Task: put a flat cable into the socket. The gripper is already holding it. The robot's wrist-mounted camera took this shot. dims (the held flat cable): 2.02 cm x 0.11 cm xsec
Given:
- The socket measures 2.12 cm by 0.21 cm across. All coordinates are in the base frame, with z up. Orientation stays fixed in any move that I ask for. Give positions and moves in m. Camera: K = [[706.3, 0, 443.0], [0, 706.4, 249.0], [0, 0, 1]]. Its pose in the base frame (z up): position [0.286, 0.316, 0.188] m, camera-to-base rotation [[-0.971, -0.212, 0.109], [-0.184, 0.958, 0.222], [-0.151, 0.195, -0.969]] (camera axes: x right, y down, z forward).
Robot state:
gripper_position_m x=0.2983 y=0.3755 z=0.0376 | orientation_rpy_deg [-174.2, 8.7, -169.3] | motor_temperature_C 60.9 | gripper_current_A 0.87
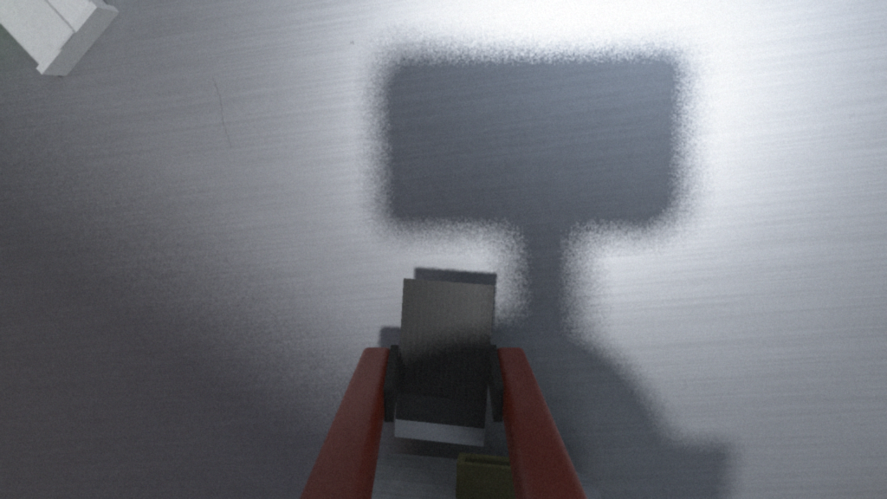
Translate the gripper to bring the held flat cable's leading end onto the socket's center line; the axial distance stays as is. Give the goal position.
x=0.2820 y=0.3728 z=0.0369
